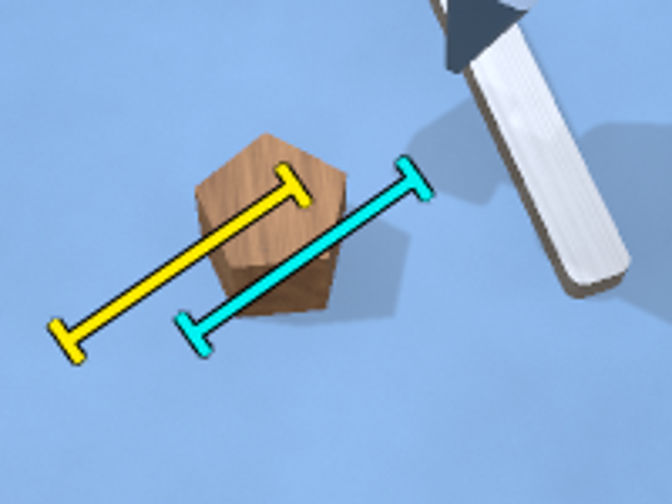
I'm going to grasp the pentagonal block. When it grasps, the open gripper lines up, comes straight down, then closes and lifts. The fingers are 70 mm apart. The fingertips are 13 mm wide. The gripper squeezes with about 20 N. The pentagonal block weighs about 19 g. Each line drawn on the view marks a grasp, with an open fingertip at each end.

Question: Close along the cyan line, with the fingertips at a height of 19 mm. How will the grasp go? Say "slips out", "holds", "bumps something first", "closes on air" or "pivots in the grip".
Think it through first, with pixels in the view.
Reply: Open fingertips: (193, 334) and (414, 178)
Way in: clear.
The fingers overlap it by 15 mm from their tips.
Width at the pads: 37 mm
Once gripped, the pads press on it head-on.
Weight: about 19 g
Center of mass: (274, 231), 11 mm horizontally from the middle of where it's gripped
The pads can hold that.
Answer: holds
